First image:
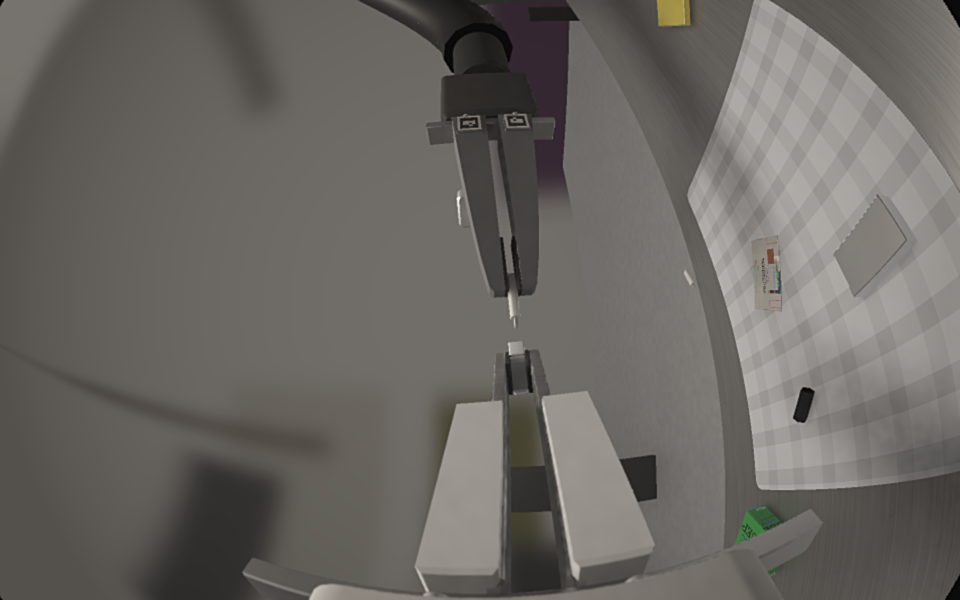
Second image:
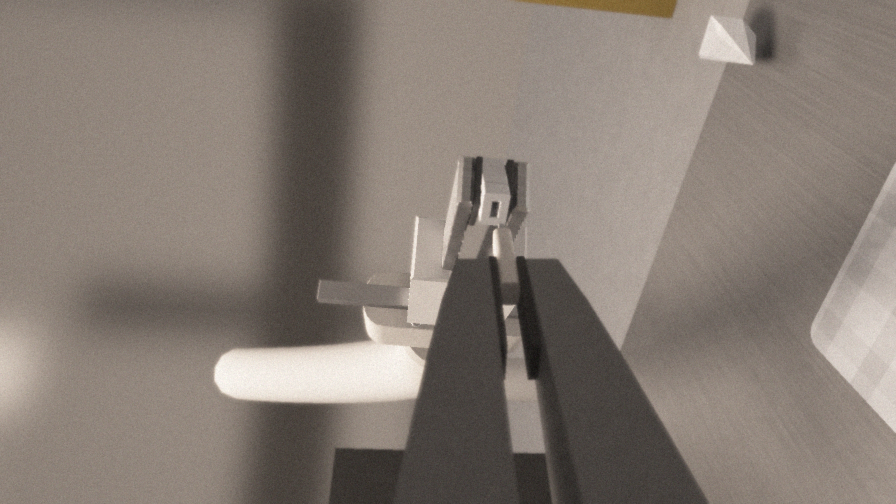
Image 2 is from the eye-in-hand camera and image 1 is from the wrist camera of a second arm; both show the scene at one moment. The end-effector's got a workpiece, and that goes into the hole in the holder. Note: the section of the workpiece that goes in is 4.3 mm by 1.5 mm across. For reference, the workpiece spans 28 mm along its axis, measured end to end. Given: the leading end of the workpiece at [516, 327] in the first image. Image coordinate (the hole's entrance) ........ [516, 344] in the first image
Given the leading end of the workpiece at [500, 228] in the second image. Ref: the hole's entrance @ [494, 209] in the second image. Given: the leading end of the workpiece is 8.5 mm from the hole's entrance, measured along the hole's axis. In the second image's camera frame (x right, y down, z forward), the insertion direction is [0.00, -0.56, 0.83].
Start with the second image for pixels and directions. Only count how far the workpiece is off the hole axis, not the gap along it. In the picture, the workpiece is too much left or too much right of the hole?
Too much right
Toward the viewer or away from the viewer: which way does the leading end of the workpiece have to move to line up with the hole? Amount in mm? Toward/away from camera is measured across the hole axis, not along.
toward, 1 mm
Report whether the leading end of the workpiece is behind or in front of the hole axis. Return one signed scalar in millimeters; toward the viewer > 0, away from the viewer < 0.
-1
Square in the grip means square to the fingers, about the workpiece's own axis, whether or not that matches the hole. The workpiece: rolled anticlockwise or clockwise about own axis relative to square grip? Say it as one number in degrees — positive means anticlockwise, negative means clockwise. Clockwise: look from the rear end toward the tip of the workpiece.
0
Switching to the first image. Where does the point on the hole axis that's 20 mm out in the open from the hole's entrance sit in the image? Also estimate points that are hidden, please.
[512, 306]
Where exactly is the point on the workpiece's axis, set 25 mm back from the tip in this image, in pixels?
[511, 281]
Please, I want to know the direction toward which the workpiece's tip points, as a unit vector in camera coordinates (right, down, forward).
[0.06, 0.92, -0.39]
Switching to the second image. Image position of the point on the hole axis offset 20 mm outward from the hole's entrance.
[500, 249]
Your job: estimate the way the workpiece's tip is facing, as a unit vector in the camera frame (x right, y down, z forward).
[0.00, -0.56, 0.83]
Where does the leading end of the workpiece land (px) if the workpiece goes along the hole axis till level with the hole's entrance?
[498, 212]
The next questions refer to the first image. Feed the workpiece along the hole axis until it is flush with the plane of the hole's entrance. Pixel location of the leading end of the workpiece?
[518, 343]
